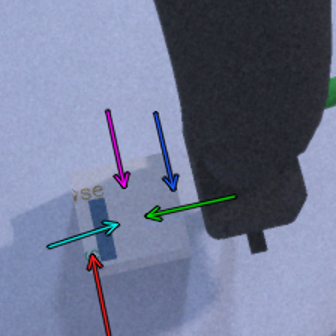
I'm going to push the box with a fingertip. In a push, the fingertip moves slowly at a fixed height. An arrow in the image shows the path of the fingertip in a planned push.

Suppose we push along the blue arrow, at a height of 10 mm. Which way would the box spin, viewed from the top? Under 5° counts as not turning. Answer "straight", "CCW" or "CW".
CW
